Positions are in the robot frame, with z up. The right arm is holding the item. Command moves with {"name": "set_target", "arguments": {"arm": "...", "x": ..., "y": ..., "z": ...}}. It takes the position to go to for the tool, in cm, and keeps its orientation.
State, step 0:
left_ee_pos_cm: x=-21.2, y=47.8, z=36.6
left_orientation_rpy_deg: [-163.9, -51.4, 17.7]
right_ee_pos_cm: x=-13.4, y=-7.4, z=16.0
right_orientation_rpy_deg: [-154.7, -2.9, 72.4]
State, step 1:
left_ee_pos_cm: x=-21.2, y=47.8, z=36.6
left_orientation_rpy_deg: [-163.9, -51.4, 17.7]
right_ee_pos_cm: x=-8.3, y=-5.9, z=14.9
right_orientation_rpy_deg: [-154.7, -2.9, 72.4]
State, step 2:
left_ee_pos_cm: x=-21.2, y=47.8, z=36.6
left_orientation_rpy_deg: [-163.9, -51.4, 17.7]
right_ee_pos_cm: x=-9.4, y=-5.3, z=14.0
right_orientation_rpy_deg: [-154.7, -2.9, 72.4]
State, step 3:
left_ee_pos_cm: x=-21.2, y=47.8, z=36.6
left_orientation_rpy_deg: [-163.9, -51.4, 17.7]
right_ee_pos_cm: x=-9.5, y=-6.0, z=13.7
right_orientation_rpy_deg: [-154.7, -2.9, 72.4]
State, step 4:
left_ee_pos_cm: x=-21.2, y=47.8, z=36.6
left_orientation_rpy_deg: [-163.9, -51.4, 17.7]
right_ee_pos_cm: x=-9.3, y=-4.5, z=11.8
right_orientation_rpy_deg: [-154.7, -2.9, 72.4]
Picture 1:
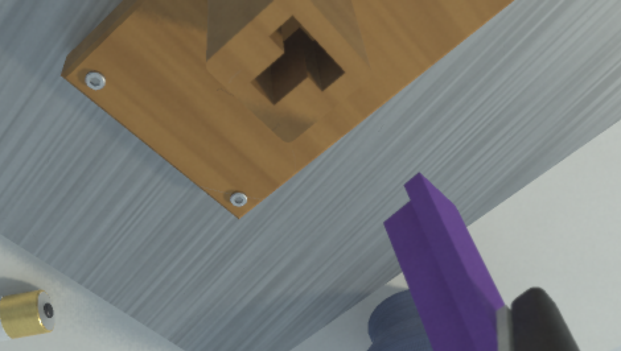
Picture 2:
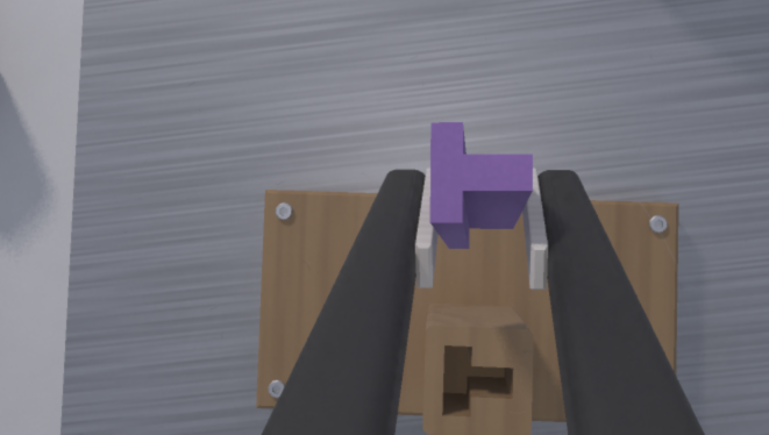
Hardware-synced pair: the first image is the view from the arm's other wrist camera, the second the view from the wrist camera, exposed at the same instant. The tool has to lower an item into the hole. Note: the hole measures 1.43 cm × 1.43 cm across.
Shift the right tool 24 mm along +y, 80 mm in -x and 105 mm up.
{"name": "set_target", "arguments": {"arm": "right", "x": -17.3, "y": -2.1, "z": 22.3}}
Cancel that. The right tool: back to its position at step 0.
{"name": "set_target", "arguments": {"arm": "right", "x": -13.4, "y": -7.4, "z": 16.0}}
